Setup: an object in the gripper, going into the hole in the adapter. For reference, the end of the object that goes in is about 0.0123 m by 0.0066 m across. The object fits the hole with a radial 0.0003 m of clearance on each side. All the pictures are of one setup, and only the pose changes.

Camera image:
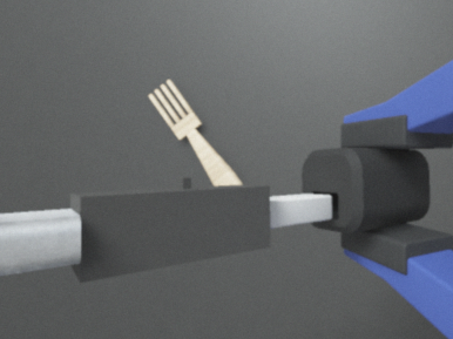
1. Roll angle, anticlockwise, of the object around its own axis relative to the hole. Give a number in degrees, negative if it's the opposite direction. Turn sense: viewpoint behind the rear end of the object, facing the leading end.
0

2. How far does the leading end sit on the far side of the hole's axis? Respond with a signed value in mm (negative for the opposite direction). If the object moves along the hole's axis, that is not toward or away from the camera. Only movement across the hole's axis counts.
0.0

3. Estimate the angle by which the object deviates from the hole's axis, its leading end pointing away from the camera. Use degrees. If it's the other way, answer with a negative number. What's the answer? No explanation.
0
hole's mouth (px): [323, 205]
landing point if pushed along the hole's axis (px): [323, 205]

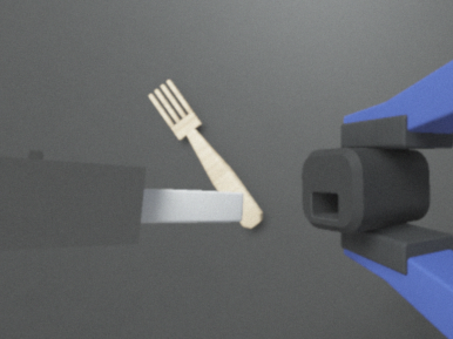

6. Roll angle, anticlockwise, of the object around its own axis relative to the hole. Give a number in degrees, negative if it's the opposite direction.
6

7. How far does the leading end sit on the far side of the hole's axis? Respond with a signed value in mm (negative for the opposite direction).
0.2

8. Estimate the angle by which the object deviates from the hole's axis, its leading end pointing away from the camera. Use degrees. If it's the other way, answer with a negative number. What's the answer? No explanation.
-1
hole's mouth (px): [323, 205]
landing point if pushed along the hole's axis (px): [322, 199]

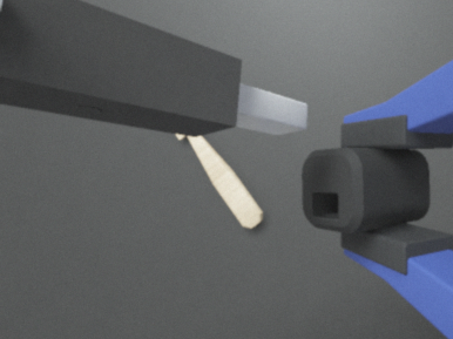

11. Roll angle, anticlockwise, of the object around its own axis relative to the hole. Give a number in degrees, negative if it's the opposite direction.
3

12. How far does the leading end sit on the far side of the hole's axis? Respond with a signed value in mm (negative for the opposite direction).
-3.9

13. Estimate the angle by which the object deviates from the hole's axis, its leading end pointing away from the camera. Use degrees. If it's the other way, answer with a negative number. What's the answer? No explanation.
6
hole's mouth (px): [323, 205]
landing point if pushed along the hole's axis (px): [331, 123]

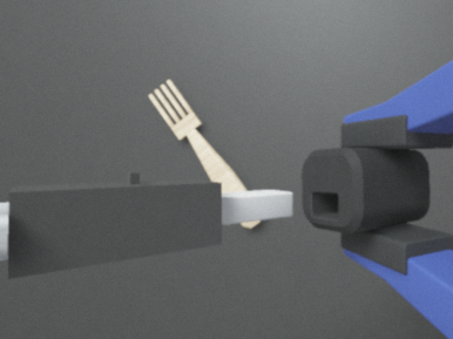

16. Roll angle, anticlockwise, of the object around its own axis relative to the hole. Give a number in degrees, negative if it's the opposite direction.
-2

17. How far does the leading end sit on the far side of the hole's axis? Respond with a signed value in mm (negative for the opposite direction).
6.3

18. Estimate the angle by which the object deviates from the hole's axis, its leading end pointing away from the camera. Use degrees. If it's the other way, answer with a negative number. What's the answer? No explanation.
-1
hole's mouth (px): [323, 205]
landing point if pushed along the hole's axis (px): [311, 199]

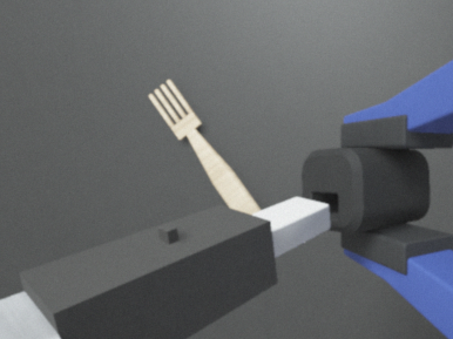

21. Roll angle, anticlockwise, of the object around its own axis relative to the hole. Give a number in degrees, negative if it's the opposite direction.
-9

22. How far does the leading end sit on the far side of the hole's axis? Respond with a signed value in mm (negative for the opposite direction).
-5.6

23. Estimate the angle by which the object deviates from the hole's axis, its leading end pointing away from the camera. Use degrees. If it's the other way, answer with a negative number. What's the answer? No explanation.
7
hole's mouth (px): [323, 205]
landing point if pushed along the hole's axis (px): [336, 209]
